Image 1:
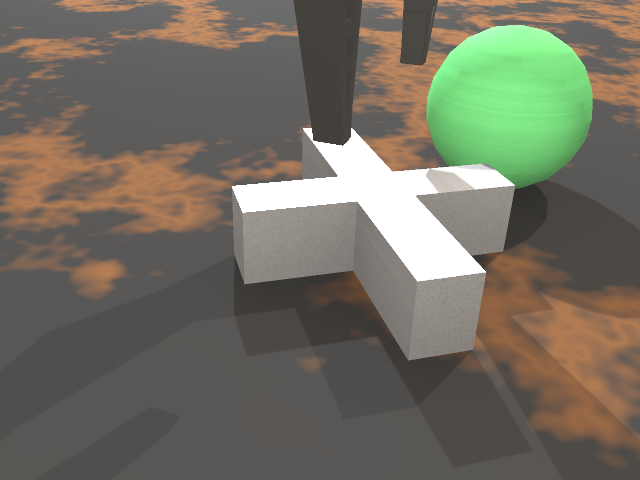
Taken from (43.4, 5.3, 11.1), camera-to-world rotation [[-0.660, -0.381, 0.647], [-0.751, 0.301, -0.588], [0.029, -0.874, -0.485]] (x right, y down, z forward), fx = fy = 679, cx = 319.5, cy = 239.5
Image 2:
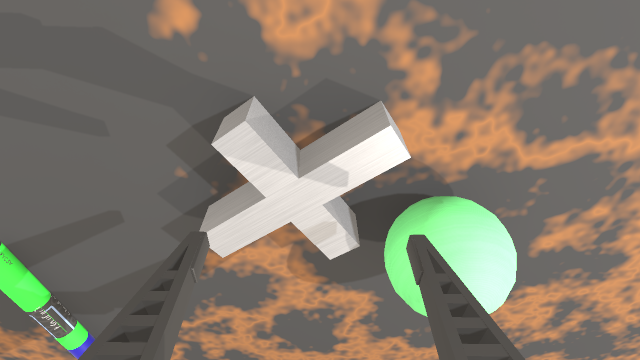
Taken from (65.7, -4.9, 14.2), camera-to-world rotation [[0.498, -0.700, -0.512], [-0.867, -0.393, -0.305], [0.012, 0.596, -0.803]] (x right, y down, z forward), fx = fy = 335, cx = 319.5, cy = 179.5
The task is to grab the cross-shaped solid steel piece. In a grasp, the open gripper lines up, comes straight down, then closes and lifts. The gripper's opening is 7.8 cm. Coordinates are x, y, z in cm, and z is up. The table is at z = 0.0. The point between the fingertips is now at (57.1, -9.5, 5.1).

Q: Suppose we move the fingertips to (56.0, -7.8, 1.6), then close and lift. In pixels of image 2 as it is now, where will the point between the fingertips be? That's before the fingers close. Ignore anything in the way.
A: (268, 188)

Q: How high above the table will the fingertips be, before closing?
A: 1.6 cm

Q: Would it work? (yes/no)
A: yes

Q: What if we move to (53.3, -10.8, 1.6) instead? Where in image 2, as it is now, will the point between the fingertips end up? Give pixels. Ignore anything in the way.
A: (297, 243)

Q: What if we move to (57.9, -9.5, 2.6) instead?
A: (318, 186)

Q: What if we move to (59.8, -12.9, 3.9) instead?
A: (415, 208)

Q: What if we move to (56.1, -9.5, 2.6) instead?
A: (298, 214)

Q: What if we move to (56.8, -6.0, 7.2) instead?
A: (206, 259)
